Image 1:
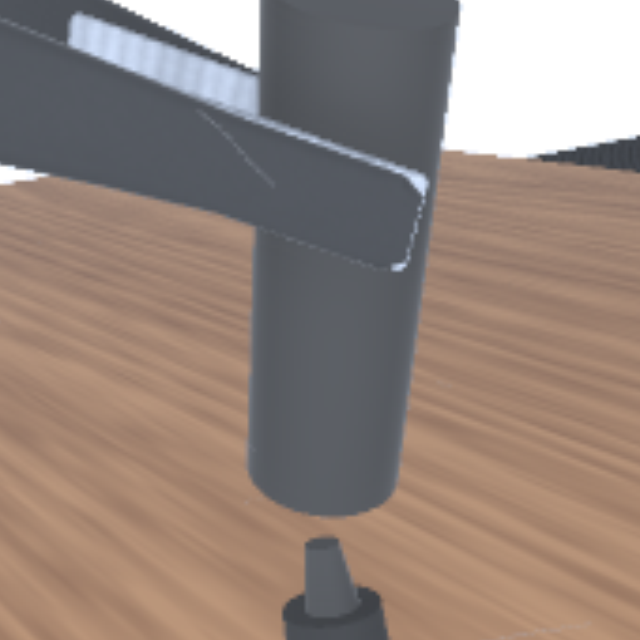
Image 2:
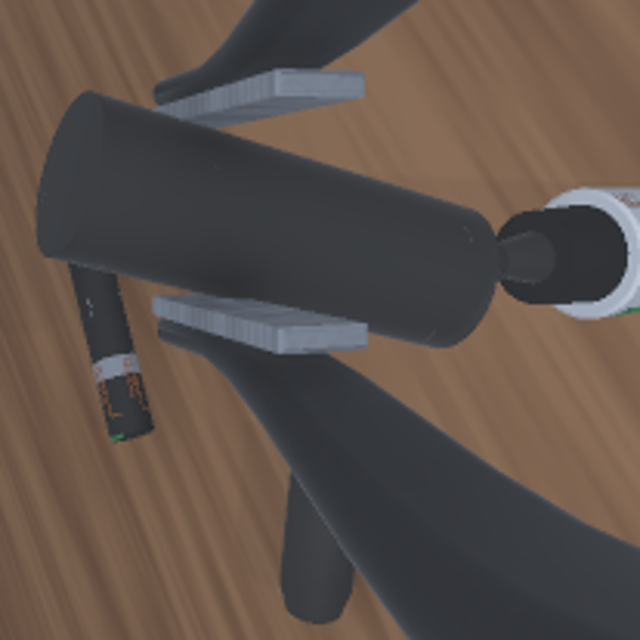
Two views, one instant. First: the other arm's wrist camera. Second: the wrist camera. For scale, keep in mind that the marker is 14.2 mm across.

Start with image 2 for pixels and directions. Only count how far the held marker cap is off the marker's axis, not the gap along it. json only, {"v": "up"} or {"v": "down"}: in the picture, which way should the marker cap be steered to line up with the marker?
{"v": "up"}

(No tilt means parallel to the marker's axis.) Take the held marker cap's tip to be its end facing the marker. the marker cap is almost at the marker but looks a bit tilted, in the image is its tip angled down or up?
its tip is angled down.

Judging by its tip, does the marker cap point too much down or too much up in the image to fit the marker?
down

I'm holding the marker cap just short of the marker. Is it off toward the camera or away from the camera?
It's off away from the camera.

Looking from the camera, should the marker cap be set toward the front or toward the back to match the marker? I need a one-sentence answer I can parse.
It should be set toward the front.

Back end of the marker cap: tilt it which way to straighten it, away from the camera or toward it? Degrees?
Toward the camera, 13.1°

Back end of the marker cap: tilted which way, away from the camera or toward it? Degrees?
Away from the camera, 13.1°

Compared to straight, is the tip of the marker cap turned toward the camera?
Yes
